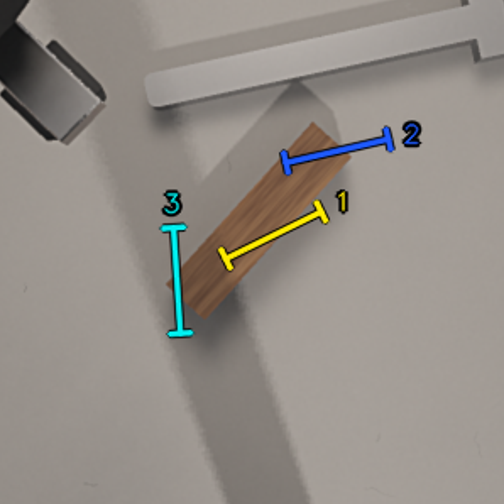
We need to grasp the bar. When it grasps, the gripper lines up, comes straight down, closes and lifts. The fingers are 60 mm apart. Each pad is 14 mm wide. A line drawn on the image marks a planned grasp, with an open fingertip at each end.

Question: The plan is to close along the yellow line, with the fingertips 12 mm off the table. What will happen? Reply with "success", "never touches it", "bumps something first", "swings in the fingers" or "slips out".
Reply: bumps something first
